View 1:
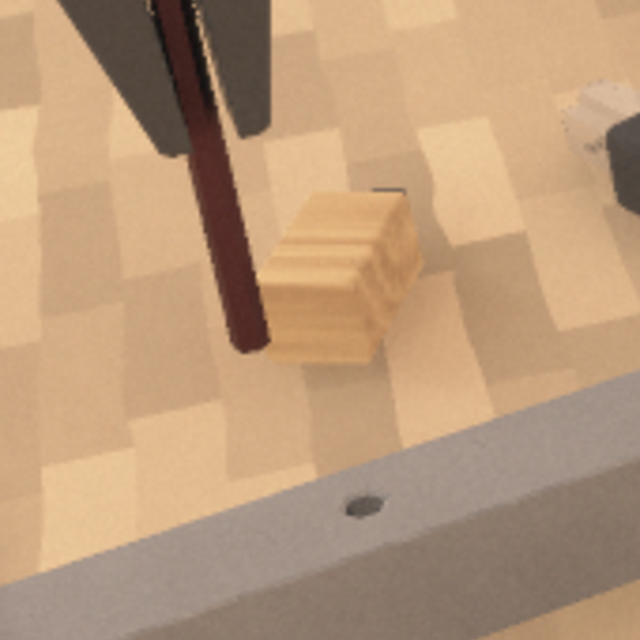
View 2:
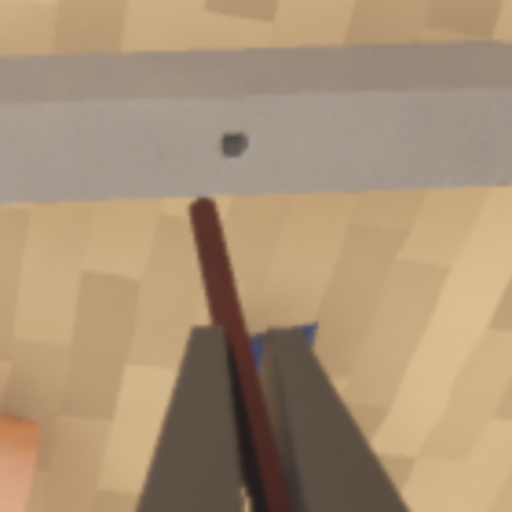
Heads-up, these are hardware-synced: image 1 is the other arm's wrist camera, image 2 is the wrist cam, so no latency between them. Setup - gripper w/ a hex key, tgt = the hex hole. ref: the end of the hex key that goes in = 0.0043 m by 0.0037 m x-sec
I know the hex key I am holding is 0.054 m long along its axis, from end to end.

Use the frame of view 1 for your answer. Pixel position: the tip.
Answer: [251, 345]
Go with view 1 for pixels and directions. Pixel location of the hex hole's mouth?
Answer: [364, 503]
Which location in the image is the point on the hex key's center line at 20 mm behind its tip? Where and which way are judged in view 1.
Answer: [213, 180]
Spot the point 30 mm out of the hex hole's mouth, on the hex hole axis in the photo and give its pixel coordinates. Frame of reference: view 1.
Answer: [302, 276]
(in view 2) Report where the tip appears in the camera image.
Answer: [202, 208]
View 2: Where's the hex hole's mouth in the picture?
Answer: [234, 146]
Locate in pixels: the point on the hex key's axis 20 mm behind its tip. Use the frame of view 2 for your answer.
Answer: [225, 309]
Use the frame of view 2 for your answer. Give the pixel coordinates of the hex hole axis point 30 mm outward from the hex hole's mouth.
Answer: [260, 269]
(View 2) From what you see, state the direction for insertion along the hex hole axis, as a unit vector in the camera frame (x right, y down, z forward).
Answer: [-0.03, -0.57, 0.82]
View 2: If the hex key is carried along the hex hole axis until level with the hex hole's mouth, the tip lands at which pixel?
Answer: [190, 126]
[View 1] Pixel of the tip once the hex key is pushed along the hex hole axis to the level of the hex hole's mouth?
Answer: [298, 505]
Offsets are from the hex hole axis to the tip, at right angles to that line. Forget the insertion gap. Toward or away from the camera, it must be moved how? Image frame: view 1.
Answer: Toward the camera
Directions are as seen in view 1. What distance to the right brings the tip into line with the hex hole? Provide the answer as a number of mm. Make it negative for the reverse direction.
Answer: +7.1
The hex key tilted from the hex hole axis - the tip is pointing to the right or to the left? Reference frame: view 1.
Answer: Left
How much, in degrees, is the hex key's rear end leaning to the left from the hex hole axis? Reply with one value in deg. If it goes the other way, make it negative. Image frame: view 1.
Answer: -3
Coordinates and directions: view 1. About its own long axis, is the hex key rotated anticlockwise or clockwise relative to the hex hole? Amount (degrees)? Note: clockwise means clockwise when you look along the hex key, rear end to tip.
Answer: Unclear from this view: probably between 31° clockwise and 4° anticlockwise. A closer look or another angle would help.
